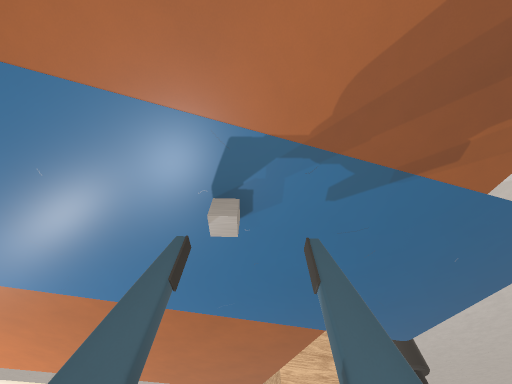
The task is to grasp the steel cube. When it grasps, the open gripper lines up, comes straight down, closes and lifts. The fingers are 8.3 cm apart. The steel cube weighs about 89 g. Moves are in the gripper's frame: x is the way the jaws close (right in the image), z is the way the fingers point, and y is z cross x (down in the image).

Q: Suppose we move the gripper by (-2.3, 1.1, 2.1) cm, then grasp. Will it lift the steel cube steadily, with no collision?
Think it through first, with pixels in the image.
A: Open fingertips: (173, 230) and (271, 231)
Their height above the table: 1.7 cm
Way in: clear.
The fingers overlap it by 0.6 cm from their tips.
Width at the pads: 2.2 cm
Once gripped, the pads press on it head-on.
Weight: about 89 g
Center of mass: (225, 217), 0.9 cm horizontally from the middle of where it's gripped
The pads can hold that.
Answer: Yes.

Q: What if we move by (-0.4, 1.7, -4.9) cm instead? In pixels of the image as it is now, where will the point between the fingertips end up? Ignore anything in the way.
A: (237, 330)

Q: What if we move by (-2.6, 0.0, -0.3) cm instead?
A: (209, 245)
